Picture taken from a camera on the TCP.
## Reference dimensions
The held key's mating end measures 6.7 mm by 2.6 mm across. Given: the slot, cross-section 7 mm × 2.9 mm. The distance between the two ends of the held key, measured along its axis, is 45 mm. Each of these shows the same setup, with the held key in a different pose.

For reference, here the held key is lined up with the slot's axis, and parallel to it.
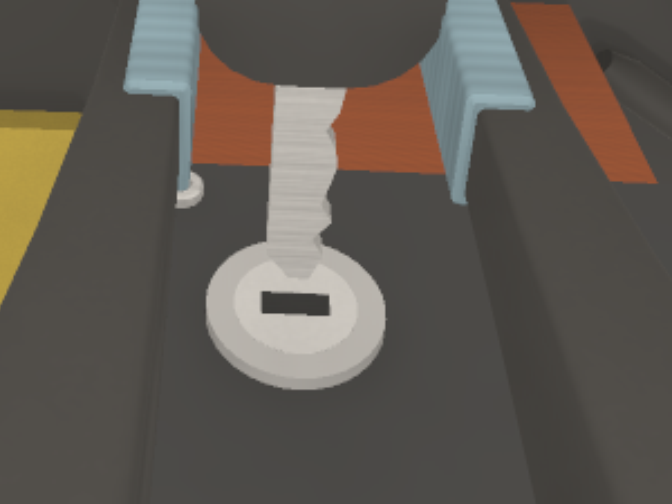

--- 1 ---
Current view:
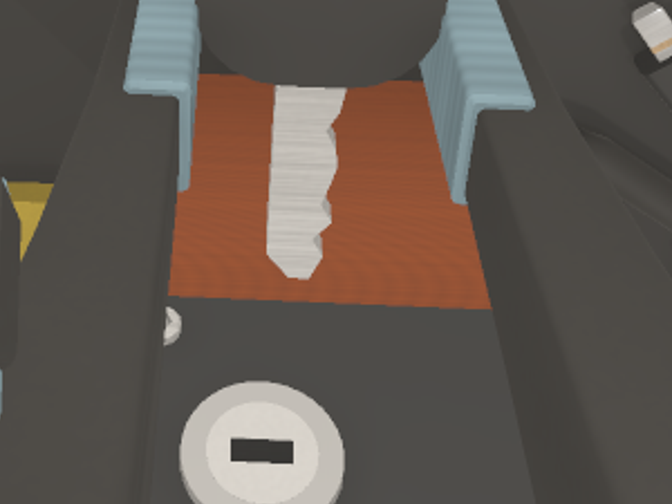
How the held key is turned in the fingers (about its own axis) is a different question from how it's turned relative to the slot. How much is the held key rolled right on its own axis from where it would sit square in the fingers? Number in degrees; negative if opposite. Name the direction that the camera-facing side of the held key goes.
0.0
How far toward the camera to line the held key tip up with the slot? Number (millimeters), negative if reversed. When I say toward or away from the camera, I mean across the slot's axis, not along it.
0.4
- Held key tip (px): (298, 268)

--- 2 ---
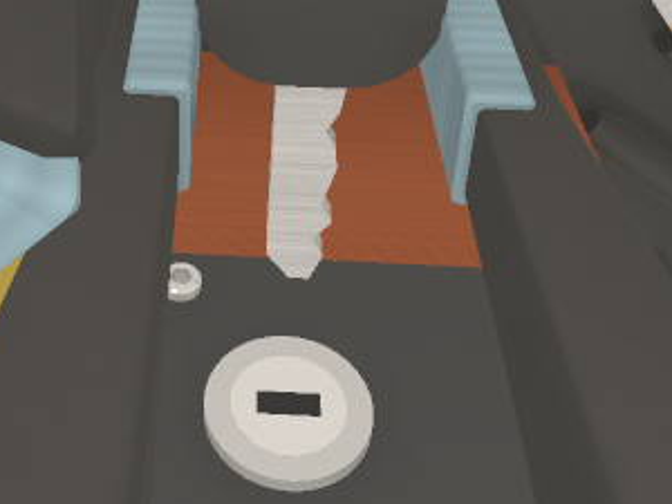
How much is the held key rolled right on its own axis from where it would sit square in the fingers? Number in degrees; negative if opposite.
0.0
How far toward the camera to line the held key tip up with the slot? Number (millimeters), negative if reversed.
-0.1
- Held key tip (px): (298, 268)

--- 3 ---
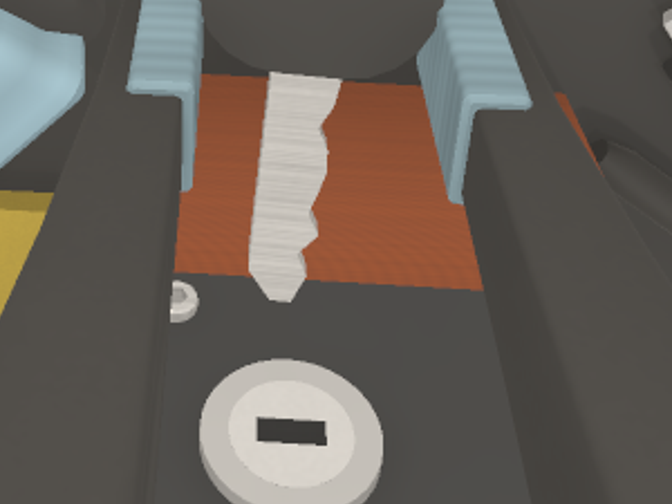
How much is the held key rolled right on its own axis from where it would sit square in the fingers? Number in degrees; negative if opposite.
0.4
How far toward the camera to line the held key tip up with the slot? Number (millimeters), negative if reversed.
1.5
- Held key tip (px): (279, 292)

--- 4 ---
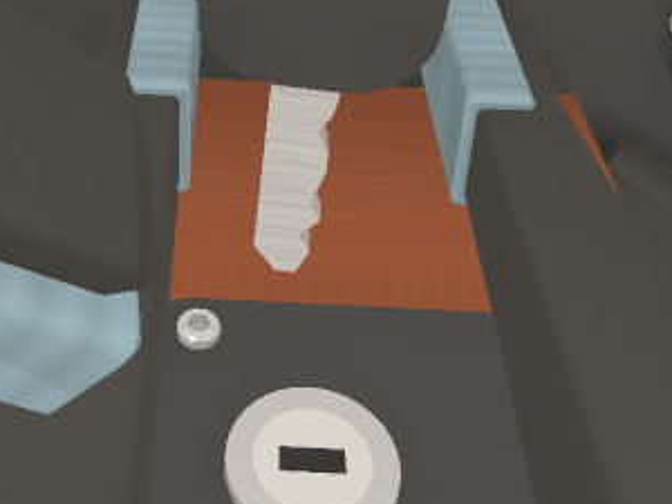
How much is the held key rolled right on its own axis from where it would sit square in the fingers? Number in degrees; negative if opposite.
-4.4
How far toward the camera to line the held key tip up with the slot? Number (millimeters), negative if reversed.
5.5
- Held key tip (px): (285, 261)

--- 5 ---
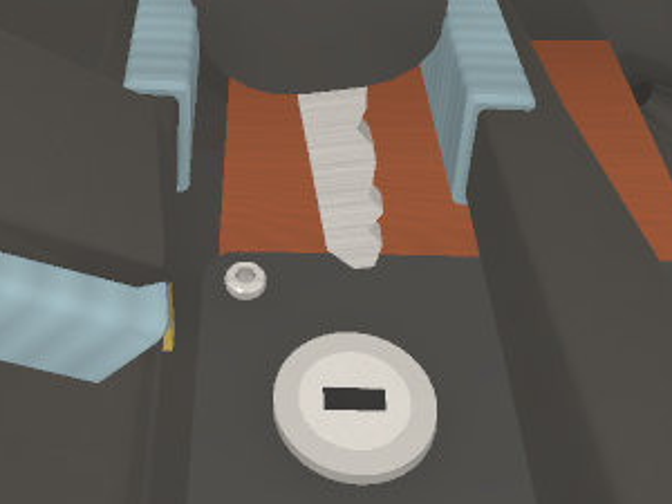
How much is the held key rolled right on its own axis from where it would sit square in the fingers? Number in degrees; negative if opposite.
0.2
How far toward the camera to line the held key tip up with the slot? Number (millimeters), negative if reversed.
-1.5
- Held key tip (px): (363, 257)

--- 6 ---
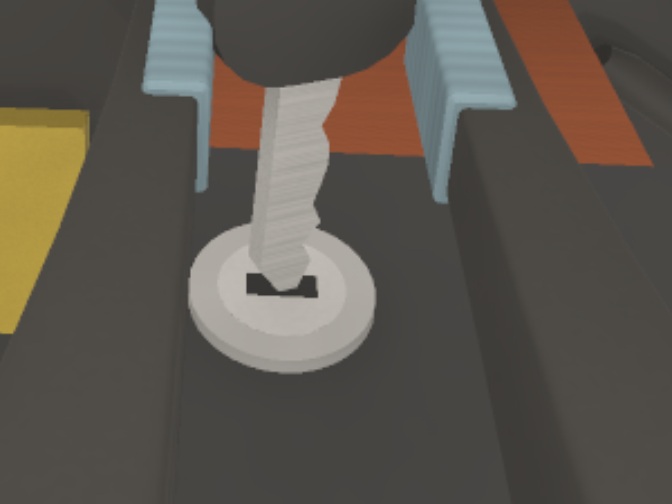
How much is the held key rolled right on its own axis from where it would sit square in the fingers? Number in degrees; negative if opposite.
26.5
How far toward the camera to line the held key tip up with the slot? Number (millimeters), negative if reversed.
0.0
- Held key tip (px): (281, 280)

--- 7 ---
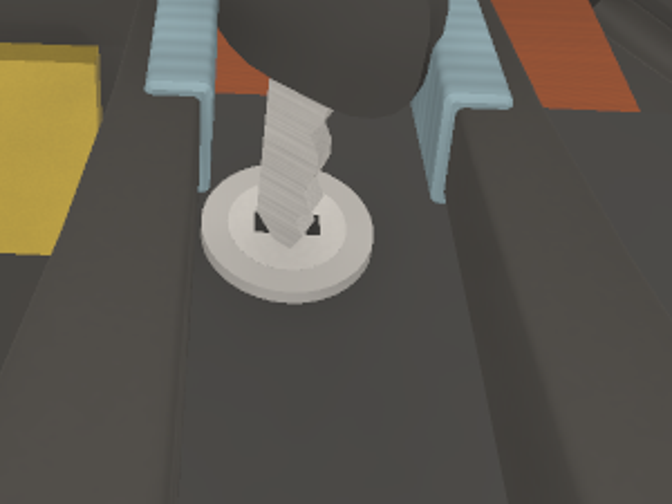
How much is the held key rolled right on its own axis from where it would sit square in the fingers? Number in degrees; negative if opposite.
-31.9
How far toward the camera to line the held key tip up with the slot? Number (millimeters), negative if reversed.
-2.0
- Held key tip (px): (288, 235)
